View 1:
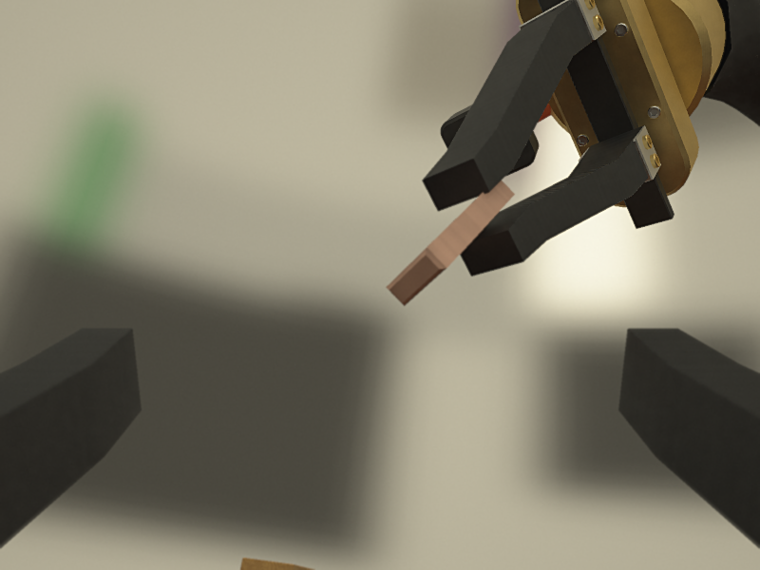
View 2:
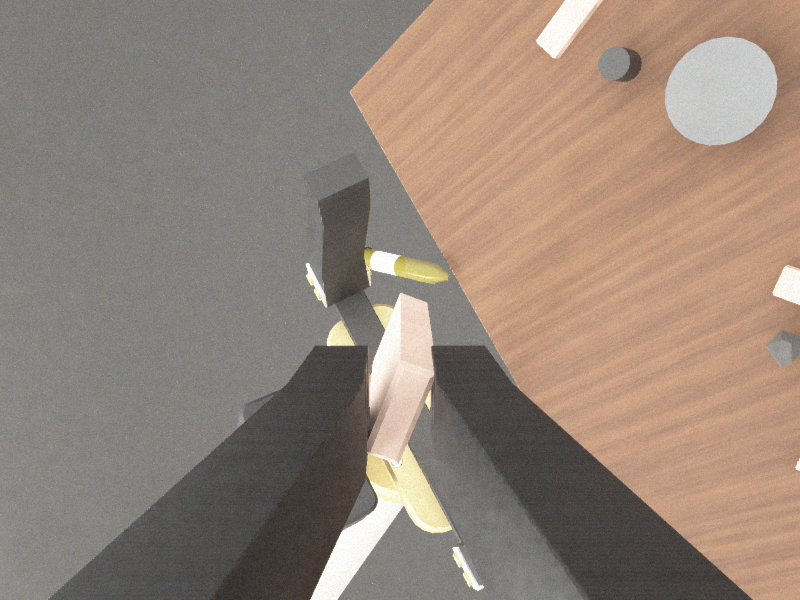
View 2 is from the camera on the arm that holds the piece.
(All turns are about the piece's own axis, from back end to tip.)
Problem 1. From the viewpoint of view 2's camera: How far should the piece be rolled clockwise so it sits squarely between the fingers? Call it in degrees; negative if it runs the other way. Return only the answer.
-21
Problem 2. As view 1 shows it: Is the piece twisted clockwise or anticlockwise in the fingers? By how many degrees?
21° anticlockwise
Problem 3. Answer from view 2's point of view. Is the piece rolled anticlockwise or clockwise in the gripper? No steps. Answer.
Clockwise
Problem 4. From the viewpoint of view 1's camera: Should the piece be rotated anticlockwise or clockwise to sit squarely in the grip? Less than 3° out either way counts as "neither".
Clockwise
